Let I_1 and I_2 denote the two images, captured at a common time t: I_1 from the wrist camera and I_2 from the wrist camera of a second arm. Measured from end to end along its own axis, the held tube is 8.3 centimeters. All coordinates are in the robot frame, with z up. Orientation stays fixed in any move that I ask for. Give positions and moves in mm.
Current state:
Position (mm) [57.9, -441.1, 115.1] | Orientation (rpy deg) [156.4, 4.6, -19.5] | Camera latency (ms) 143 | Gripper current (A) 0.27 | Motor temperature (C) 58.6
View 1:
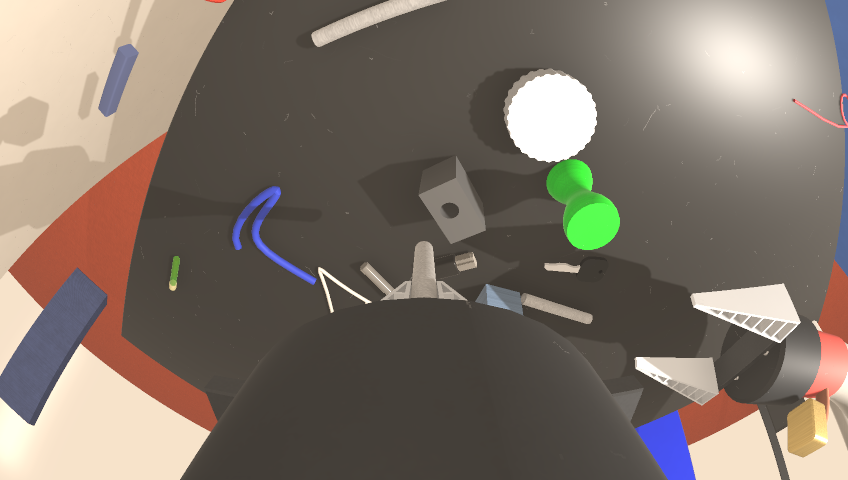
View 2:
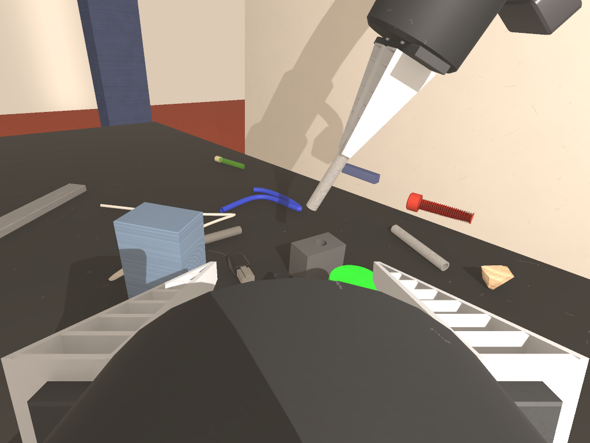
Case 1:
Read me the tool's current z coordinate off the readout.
115.1 mm

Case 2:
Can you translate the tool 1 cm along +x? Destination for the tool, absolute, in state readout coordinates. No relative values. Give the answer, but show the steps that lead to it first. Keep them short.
Now at [57.9, -441.1, 115.1]
Move by [10.0, 0.0, 0.0]
x: 57.9 + 10.0 = 67.9
y: -441.1 + 0.0 = -441.1
z: 115.1 + 0.0 = 115.1
Answer: [67.9, -441.1, 115.1]
